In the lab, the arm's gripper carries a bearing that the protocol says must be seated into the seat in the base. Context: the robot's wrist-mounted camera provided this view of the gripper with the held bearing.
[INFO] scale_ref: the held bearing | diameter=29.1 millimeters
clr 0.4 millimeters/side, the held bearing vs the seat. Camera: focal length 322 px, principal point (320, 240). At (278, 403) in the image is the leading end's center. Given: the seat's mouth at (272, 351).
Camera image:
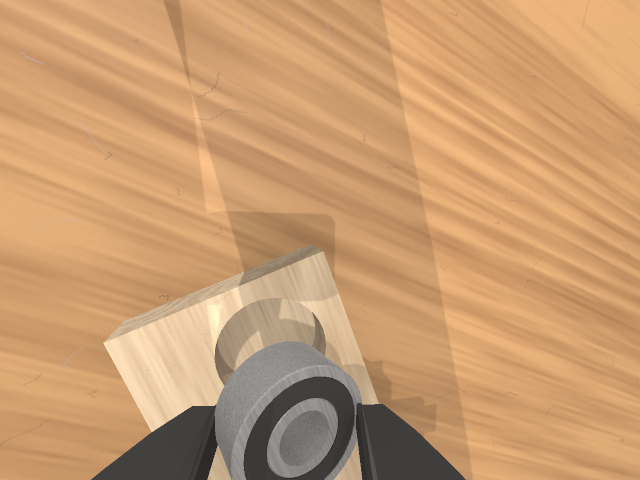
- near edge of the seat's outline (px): (260, 299)
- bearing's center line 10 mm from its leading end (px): (299, 430)
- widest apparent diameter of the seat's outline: 115 px
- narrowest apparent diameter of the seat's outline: 102 px
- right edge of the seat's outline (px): (324, 335)
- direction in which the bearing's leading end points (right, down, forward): [-0.52, -0.11, 0.85]
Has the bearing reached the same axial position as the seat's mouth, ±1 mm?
no
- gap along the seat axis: 0.0146 m
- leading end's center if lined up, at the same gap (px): (279, 380)
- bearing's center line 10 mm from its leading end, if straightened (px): (285, 433)
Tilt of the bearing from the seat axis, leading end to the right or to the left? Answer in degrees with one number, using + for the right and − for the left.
-16
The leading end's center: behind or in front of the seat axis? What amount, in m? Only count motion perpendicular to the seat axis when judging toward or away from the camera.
behind, 0.0053 m
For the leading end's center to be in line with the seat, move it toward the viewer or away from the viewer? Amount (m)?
toward, 0.0053 m
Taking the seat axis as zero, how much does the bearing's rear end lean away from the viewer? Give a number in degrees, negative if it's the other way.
4
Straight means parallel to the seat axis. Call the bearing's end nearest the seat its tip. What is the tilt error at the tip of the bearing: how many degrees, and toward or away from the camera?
4° toward the camera
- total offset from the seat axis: 0.0055 m
